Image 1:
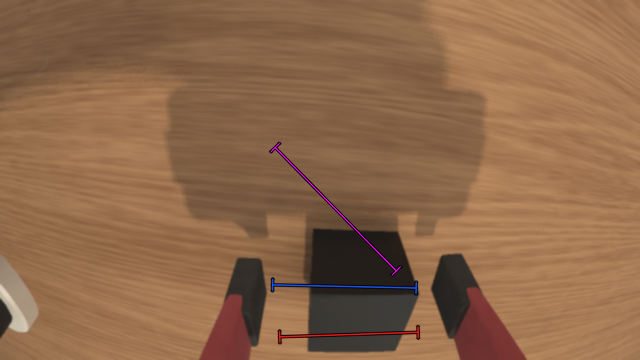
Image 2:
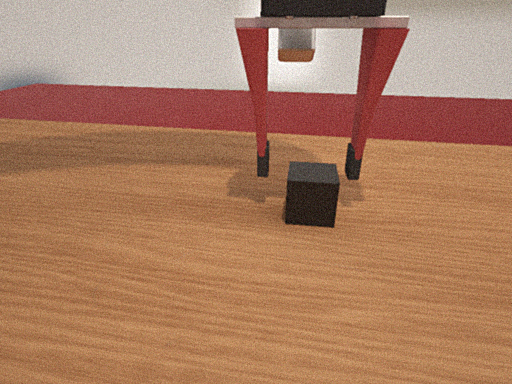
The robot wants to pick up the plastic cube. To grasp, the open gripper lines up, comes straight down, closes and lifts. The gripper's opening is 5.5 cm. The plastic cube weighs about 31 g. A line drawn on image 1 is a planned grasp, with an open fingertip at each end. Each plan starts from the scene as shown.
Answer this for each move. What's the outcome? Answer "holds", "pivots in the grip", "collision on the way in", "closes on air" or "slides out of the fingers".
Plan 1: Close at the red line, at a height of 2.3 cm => holds
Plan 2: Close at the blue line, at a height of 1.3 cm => holds
